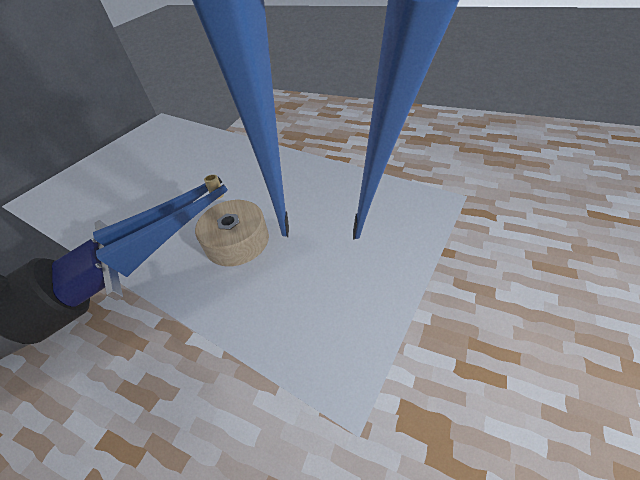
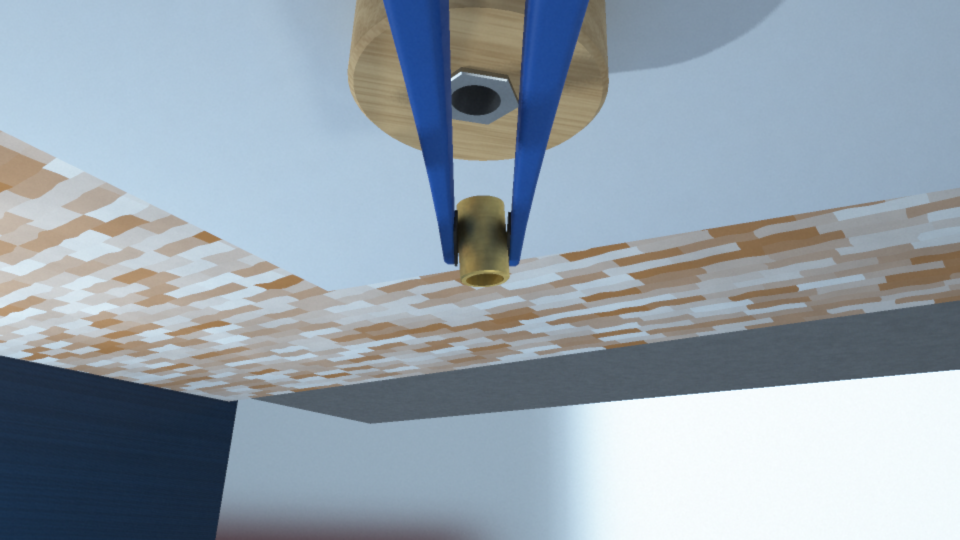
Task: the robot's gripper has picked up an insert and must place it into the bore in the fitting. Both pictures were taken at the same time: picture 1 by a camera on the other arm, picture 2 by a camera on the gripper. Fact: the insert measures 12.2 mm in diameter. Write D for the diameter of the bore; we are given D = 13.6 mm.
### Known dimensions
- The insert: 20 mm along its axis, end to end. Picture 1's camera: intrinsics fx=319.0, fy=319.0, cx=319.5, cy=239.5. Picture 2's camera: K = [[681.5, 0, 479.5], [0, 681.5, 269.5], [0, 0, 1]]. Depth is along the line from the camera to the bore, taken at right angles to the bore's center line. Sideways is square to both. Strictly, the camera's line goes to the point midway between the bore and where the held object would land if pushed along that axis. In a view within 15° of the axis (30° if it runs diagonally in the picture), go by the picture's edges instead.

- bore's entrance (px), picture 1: (227, 220)
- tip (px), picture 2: (480, 205)
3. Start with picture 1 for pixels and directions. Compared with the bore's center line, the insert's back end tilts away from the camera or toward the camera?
away
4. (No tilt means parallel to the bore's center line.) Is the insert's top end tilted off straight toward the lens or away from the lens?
Away from the lens, 5 degrees.
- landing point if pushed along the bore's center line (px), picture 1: (227, 219)
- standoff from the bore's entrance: 31 mm
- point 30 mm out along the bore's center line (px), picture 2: (471, 199)
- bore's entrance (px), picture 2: (475, 100)
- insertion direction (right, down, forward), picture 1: [0.09, 0.66, 0.74]
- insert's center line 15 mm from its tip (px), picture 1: (212, 182)
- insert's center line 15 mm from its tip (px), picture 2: (483, 261)
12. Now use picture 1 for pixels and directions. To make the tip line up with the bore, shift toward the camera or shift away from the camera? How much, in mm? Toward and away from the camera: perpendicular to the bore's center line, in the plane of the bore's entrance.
toward, 2 mm
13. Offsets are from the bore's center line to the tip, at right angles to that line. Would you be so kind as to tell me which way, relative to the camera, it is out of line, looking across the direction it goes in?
Away from the camera
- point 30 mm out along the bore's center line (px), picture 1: (218, 198)
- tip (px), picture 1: (217, 195)
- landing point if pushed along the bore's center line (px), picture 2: (483, 102)
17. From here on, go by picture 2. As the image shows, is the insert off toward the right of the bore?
Yes
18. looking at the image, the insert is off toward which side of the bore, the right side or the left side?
the right side
